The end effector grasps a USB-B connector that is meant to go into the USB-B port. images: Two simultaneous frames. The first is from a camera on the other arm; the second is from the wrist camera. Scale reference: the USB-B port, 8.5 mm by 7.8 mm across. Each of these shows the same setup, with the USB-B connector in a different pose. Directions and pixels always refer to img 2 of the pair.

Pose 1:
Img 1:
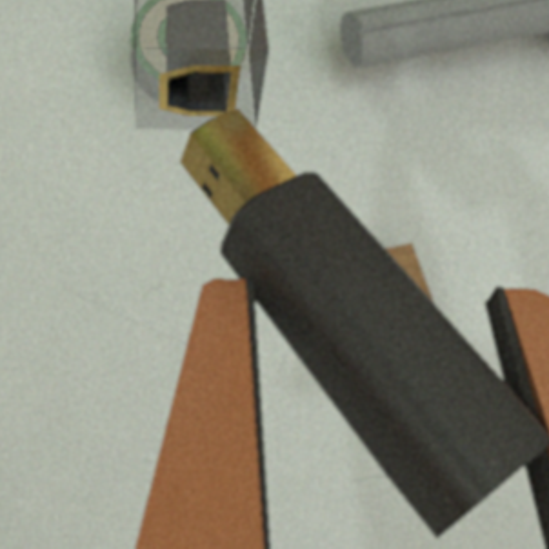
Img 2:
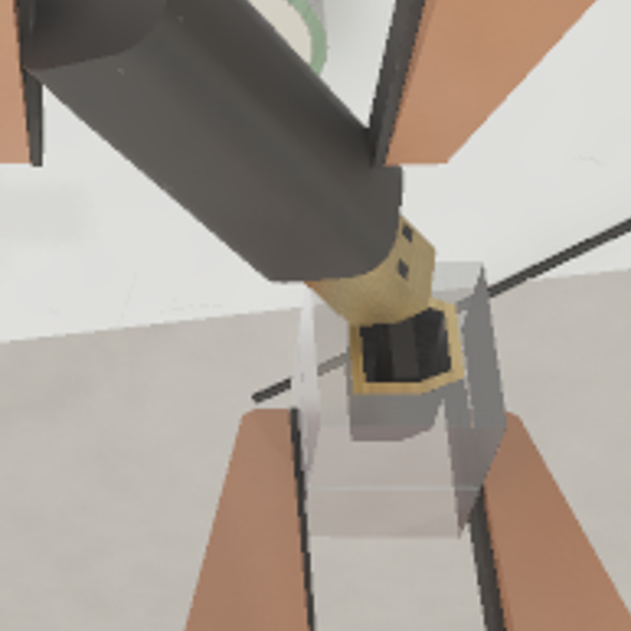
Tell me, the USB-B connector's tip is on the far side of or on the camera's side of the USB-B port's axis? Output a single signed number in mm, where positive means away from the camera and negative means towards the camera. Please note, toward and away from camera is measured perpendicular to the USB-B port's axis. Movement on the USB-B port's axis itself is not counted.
3

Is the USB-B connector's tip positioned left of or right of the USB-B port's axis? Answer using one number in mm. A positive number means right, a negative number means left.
-2

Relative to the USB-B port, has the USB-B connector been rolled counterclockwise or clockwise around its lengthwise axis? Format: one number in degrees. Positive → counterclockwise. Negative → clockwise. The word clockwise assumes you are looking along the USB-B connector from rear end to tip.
-13

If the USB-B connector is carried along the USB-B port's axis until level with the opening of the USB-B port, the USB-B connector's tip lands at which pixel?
(389, 308)

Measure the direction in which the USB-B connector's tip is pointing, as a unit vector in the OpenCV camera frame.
[0.60, 0.47, 0.65]

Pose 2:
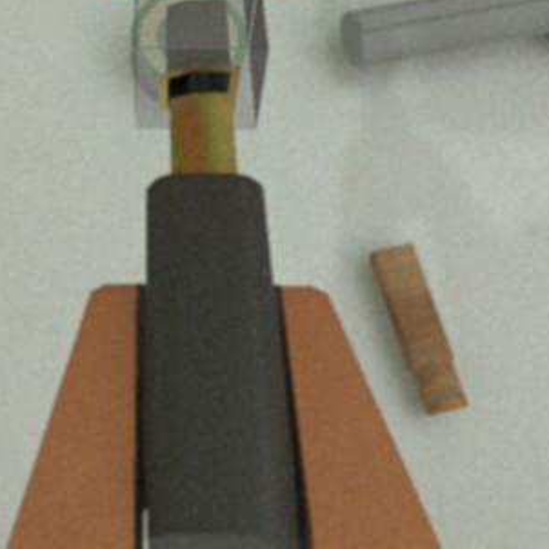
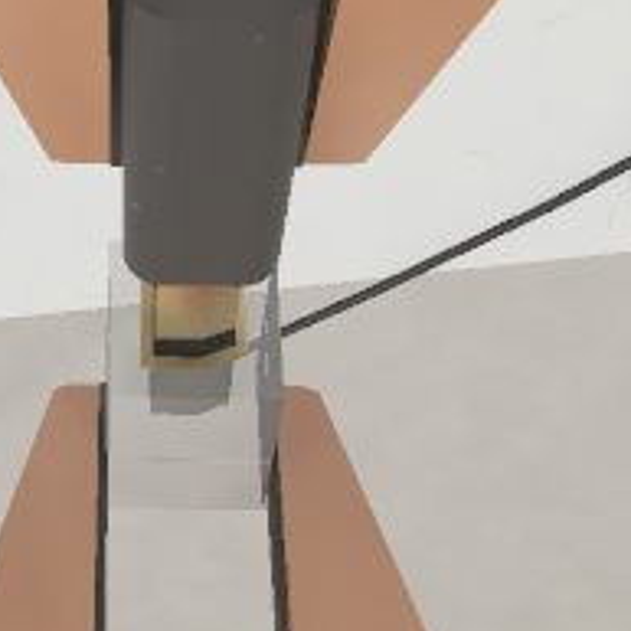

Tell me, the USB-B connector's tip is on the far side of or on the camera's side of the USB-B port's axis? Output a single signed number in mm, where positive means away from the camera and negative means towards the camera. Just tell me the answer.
0

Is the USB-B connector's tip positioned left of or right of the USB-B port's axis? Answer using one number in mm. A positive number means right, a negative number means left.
0

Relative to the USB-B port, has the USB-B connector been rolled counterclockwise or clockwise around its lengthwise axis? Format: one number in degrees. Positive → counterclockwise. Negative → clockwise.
0

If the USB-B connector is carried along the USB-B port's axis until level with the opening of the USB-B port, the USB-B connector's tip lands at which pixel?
(193, 317)

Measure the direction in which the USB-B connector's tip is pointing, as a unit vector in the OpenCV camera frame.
[0.04, 0.56, 0.83]
